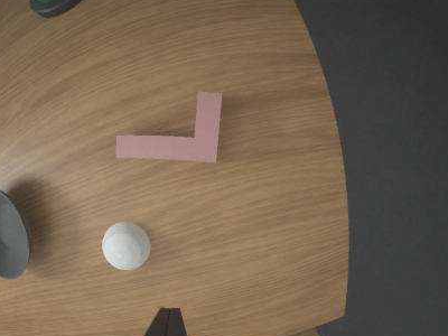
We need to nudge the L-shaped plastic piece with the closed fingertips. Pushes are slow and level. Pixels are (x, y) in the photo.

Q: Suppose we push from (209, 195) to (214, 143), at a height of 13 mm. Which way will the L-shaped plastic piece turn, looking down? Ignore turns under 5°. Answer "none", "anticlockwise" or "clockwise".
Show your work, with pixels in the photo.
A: In the photo, it goes mostly up.
The center of mass is at (180, 137).
The push's line passes right of the center of mass.
Pushing up, right of the center of mass, turns it counterclockwise.
Answer: anticlockwise
